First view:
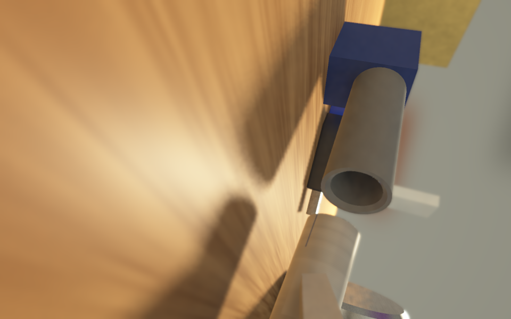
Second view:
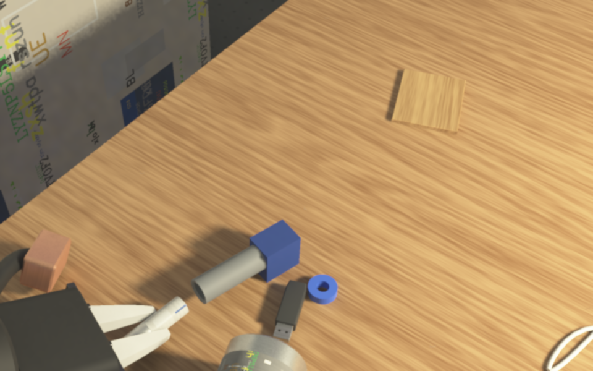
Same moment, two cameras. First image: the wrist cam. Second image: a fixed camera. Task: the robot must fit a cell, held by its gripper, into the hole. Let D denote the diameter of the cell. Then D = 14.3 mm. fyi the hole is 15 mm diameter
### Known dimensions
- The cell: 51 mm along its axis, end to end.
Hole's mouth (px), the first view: (355, 192)
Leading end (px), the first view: (332, 227)
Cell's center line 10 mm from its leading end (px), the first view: (321, 261)
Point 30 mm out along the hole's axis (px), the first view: (333, 288)
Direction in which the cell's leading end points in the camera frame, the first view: [0.39, -0.75, 0.54]
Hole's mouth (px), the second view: (198, 291)
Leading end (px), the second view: (182, 304)
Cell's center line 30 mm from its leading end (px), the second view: (149, 329)
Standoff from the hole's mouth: 13.8 mm
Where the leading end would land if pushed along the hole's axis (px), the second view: (198, 294)
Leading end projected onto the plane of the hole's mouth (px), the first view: (342, 189)
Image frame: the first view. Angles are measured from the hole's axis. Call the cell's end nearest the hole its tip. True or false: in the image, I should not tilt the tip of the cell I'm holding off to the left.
False
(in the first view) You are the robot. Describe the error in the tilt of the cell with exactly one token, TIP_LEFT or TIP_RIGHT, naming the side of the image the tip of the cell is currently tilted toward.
TIP_RIGHT
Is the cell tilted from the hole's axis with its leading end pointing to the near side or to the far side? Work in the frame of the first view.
Near side
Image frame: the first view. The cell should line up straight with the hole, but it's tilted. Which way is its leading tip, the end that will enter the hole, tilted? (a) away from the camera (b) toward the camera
b
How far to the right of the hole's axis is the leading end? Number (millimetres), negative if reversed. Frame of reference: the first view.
-3.5
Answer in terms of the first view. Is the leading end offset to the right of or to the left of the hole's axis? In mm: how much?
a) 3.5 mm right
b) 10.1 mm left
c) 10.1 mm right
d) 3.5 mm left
d
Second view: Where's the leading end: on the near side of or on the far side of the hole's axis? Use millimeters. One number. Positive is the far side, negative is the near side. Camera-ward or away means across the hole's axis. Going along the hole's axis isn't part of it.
+3.0
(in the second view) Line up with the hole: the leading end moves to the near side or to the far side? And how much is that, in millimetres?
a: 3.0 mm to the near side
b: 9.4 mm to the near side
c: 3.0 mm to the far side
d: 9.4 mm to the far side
a
